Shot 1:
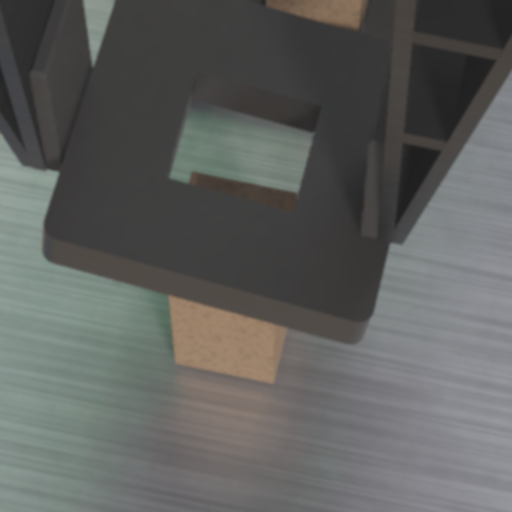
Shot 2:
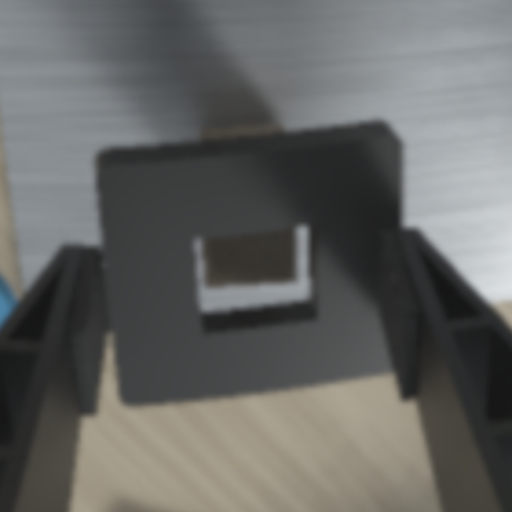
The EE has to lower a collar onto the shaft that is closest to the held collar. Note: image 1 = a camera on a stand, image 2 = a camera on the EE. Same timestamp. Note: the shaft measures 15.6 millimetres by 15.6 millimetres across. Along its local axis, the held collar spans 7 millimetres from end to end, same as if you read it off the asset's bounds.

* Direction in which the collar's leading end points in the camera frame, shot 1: [-0.16, 0.37, 0.91]
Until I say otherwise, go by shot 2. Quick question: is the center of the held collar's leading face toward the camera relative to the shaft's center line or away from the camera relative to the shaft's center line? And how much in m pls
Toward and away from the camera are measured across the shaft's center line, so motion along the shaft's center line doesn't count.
Toward, 0.004 m
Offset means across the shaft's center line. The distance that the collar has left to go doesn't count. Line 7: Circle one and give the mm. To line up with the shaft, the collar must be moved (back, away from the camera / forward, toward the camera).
Back, away from the camera, 4 mm
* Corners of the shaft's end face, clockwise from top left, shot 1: [198, 175], [287, 193], [267, 273], [176, 254]
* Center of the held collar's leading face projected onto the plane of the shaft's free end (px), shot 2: [249, 232]
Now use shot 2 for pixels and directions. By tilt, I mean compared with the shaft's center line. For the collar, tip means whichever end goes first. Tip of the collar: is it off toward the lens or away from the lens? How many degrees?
Away from the lens, 3°
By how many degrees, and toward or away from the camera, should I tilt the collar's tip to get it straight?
3 degrees, toward the camera.
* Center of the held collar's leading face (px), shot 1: [238, 168]
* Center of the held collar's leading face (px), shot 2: [251, 260]
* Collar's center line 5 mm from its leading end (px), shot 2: [256, 276]
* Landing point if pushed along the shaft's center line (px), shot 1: [239, 199]
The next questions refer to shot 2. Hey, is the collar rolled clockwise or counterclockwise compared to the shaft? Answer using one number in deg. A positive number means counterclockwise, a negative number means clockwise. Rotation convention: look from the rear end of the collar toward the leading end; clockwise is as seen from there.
0
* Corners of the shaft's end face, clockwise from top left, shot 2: [206, 222], [289, 218], [291, 282], [211, 286]
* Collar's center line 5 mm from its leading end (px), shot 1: [243, 148]
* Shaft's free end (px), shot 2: [249, 253]
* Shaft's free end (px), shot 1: [232, 224]
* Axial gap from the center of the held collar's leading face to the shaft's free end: 0.008 m
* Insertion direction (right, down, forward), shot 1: [-0.03, 0.36, 0.93]
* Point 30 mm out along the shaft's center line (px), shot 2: [257, 363]
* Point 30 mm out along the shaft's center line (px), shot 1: [228, 105]
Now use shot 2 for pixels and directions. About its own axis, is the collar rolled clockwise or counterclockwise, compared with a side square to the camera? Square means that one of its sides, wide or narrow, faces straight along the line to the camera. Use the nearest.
Clockwise
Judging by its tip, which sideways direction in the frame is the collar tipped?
Left
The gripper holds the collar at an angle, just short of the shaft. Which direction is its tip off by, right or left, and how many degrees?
Left, 7 degrees
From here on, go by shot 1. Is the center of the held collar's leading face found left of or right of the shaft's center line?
Right
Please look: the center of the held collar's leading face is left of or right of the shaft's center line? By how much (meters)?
Right, 0.001 m
